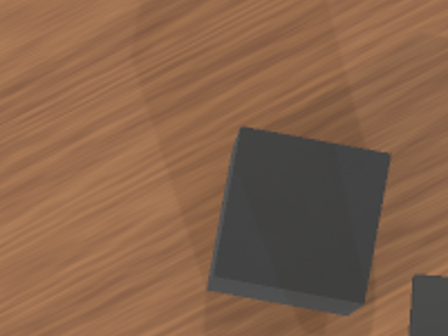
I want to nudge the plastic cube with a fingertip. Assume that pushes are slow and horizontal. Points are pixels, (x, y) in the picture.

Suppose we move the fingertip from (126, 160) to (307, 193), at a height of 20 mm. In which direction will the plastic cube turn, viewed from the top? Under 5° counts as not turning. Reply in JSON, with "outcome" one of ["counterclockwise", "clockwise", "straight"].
{"outcome": "clockwise"}
